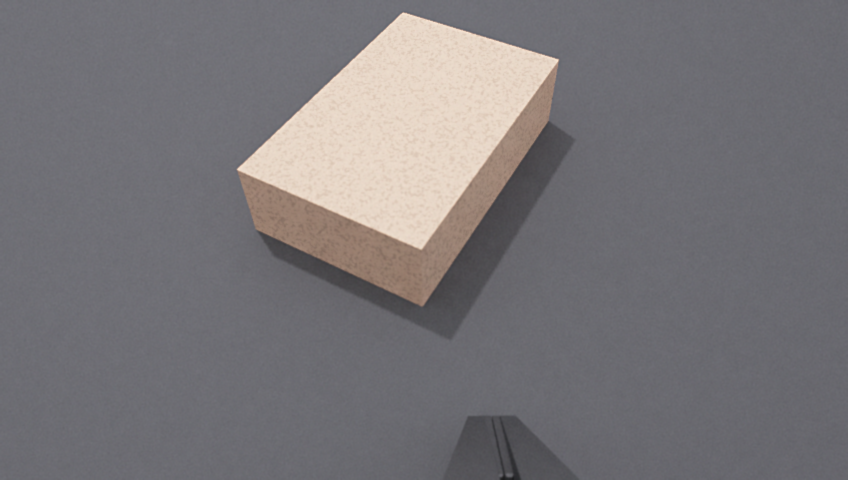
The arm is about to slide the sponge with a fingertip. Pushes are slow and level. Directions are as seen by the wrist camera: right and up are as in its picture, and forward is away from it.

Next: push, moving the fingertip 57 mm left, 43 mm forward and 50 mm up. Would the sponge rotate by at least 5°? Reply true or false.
true

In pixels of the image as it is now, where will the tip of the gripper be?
(292, 226)
